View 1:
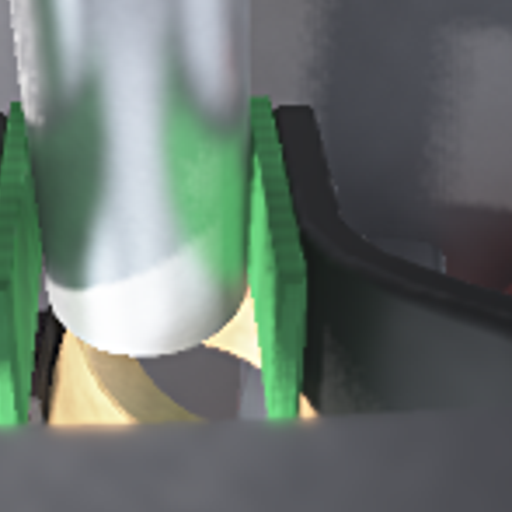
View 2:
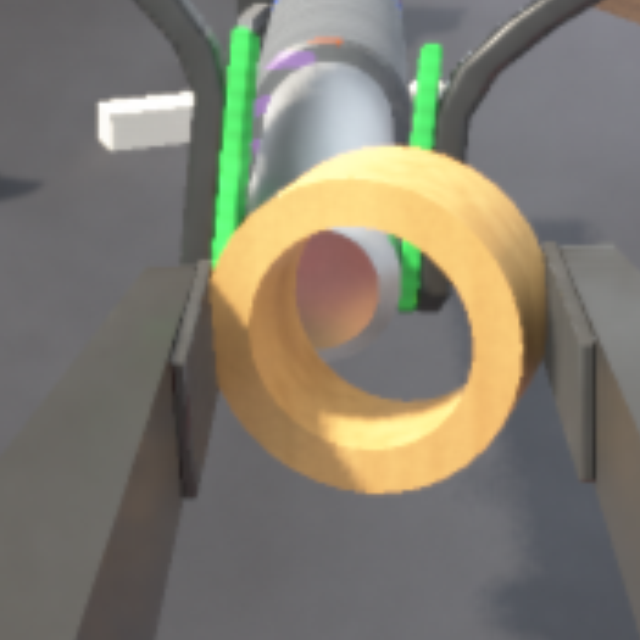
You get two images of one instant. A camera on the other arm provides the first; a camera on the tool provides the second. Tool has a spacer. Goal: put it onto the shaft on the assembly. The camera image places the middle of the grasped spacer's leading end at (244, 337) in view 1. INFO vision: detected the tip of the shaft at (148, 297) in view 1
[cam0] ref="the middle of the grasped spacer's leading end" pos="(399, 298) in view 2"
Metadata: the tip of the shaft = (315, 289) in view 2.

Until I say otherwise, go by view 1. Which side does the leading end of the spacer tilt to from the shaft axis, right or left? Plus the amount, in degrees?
right, 17°

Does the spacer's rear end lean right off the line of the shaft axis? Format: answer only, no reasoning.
no

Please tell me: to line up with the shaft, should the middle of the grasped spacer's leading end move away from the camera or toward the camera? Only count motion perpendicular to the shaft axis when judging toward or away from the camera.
away

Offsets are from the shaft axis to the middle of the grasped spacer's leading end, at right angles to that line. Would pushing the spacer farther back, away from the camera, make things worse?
No
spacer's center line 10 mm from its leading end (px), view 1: (209, 413)
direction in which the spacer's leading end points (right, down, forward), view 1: [0.26, -0.77, -0.58]
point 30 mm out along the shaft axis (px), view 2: (305, 415)
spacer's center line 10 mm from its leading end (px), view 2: (365, 332)
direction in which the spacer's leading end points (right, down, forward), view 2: [0.36, -0.35, 0.86]
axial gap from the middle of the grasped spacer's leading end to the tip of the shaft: 4 mm
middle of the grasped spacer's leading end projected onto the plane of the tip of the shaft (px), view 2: (398, 284)
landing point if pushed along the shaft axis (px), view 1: (244, 303)

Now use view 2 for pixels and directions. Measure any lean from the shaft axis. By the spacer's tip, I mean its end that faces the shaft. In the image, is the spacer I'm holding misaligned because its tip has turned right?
Yes
